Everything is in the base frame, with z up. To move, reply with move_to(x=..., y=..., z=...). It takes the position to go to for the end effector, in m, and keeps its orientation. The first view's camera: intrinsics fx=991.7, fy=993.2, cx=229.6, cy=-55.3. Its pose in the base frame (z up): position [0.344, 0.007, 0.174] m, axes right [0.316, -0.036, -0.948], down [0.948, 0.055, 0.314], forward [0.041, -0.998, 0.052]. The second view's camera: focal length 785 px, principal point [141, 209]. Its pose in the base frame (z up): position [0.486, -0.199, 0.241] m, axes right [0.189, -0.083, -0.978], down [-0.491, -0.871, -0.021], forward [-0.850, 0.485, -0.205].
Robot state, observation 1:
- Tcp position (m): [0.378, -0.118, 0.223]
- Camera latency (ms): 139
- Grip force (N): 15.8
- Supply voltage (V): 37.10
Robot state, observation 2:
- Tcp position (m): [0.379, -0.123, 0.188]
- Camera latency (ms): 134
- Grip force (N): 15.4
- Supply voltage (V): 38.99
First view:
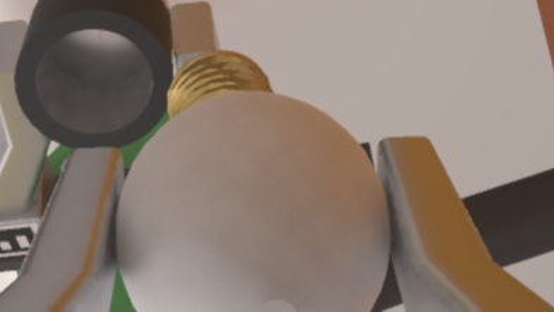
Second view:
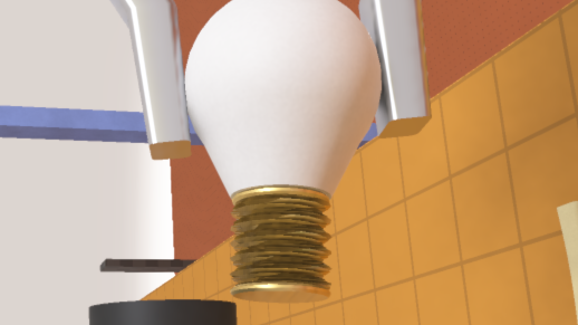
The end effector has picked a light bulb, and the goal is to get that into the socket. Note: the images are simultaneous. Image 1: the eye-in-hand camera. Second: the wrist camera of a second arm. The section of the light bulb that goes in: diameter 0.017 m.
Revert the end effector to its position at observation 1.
move_to(x=0.378, y=-0.118, z=0.223)
